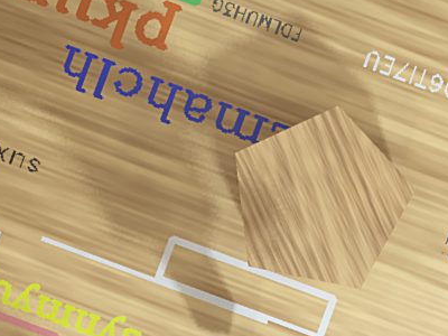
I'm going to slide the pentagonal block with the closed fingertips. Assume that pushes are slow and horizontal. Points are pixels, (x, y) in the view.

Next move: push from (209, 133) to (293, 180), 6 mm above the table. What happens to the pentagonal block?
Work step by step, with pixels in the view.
In the view, it goes mostly right.
The center of mass is at (318, 197).
The push's line passes through the center of mass.
Pushing right, through the center of mass, slides it with almost no turn.
Answer: It slides along with almost no turn.
